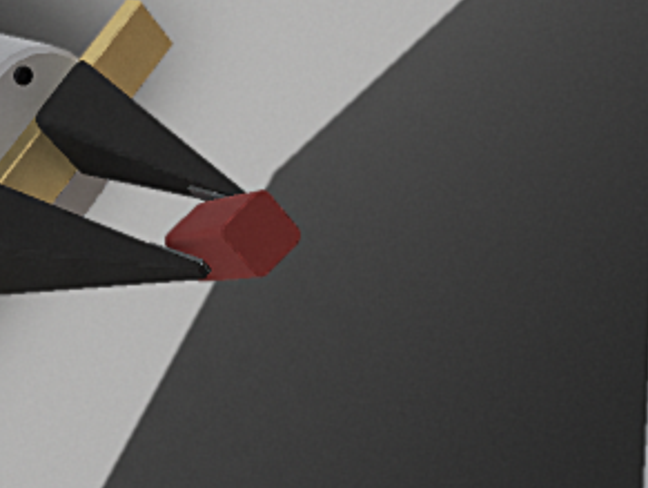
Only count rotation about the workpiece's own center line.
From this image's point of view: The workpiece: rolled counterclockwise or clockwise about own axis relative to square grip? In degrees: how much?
10° clockwise

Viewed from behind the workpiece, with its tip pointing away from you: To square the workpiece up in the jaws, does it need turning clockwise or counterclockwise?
clockwise

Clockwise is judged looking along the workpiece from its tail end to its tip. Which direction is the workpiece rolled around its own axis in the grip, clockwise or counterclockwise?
counterclockwise
